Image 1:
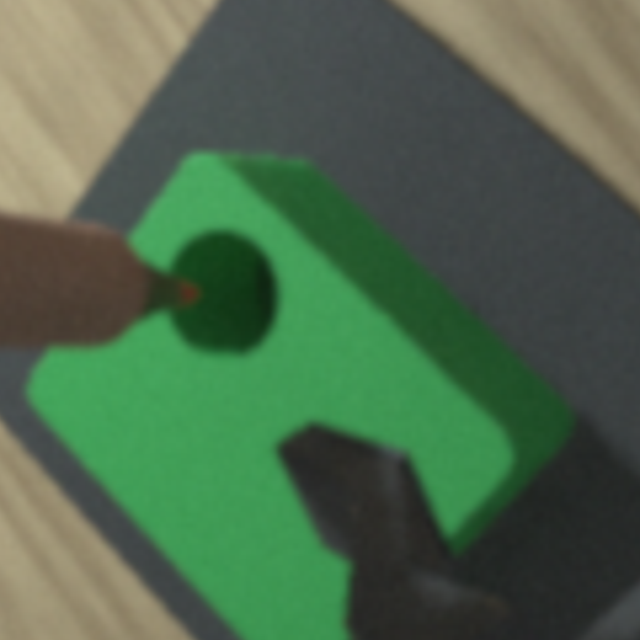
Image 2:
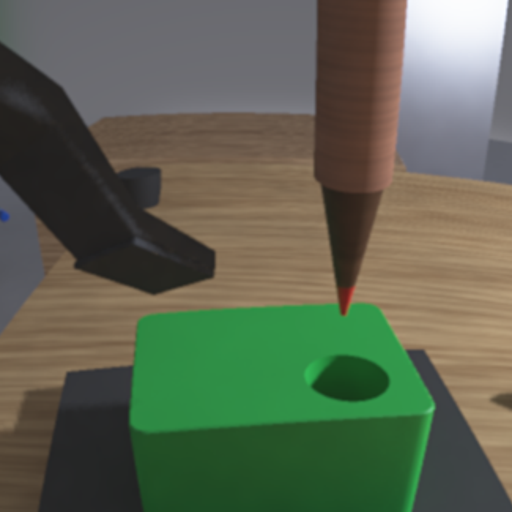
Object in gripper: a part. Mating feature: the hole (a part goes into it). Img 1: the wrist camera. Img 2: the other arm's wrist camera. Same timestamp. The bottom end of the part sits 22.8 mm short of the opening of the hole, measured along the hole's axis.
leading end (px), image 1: [192, 294]
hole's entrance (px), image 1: [221, 294]
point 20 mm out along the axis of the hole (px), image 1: [163, 301]
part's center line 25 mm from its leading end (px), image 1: [128, 289]
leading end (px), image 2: [343, 313]
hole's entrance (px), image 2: [347, 377]
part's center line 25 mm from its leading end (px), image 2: [349, 226]
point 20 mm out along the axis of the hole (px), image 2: [353, 312]
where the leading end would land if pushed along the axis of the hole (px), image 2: [336, 389]
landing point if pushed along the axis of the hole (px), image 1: [256, 287]
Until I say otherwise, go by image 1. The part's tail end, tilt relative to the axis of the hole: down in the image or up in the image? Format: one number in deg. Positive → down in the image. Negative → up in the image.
-4
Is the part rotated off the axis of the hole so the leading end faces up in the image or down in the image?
down
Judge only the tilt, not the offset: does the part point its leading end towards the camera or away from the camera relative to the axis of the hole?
away
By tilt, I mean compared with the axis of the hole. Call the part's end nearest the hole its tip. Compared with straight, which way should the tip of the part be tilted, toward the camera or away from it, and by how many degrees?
Toward the camera, 9°
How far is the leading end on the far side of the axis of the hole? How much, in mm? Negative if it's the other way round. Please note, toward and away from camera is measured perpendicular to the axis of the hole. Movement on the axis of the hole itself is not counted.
-7.1
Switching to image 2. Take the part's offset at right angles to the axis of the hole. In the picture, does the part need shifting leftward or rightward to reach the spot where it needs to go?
It needs shifting rightward.
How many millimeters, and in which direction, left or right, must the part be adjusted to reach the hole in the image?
2.7 mm, right
